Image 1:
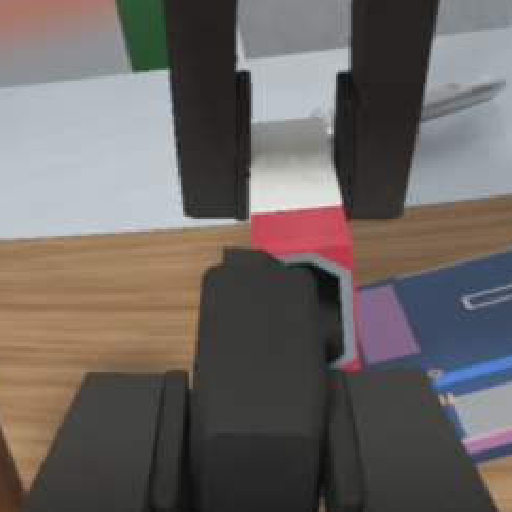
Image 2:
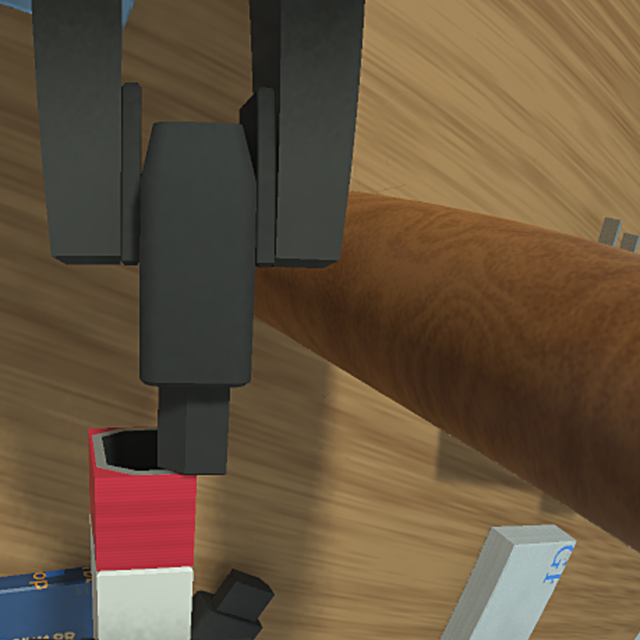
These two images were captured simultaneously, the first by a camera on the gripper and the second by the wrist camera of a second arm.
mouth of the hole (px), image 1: (307, 319)
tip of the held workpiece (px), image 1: (253, 304)
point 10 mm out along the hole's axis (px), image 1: (312, 366)
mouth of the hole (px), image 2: (137, 449)
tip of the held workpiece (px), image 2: (189, 453)
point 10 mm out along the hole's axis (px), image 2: (137, 367)
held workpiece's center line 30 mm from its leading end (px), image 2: (194, 191)
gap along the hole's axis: 0.2 mm
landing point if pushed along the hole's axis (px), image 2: (188, 455)
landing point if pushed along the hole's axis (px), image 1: (253, 303)
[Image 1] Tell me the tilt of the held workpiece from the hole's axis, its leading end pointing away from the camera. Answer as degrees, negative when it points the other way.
1
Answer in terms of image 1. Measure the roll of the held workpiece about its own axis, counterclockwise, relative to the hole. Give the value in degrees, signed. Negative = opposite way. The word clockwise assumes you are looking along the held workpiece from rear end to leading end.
-8
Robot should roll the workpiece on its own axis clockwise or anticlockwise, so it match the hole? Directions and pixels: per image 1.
anticlockwise
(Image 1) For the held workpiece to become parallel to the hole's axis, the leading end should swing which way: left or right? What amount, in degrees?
0 deg
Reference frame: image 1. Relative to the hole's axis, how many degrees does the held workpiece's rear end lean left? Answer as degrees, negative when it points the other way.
0
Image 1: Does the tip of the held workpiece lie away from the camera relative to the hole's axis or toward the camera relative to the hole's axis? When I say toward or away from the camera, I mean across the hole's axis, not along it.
toward
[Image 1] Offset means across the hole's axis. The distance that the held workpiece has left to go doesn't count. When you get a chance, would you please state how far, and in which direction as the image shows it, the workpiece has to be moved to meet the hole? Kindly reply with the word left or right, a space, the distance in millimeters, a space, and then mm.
right 5.9 mm
